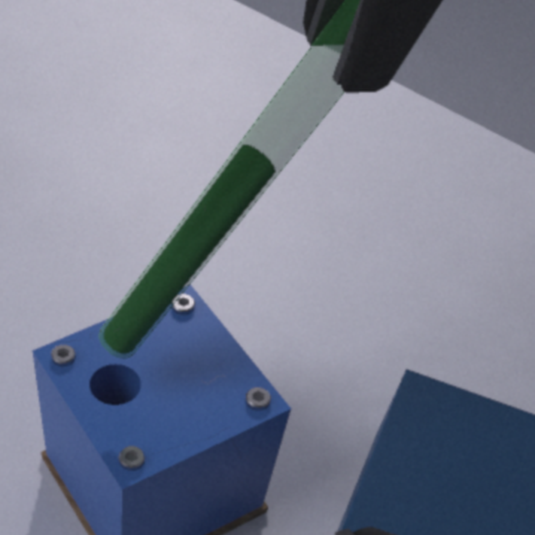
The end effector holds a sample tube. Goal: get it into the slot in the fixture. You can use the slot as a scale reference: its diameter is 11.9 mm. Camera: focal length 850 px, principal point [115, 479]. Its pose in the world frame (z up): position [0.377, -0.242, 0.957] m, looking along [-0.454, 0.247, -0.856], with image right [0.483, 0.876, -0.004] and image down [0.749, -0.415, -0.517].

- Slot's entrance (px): [115, 384]
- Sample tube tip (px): [115, 344]
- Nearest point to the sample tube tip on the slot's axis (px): [114, 343]
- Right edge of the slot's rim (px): [141, 384]

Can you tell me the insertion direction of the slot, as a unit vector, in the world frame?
[0.00, 0.00, -1.00]

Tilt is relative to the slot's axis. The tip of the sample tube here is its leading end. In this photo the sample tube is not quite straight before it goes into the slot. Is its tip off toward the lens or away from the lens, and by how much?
Toward the lens, 10.1°

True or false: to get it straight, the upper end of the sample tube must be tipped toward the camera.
True
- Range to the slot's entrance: 19.7 cm
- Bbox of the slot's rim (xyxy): [89, 364, 140, 405]
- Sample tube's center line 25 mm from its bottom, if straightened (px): [114, 258]

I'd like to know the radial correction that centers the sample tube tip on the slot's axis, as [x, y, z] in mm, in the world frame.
[-0.2, 0.0, 0.0]
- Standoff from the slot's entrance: 14.3 mm
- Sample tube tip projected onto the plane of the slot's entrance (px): [115, 384]
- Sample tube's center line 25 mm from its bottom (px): [180, 259]
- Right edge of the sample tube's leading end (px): [131, 351]
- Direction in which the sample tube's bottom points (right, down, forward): [-0.52, 0.57, 0.64]

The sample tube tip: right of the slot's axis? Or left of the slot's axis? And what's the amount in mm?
0.1 mm right
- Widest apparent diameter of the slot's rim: 52 px
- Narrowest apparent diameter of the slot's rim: 41 px

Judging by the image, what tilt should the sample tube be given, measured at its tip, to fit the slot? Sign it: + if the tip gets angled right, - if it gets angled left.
31.4°

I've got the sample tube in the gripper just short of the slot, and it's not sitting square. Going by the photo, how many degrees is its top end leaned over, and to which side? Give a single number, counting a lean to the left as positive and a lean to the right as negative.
-31.4°
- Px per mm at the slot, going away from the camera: 3.5
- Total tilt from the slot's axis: 32.9°
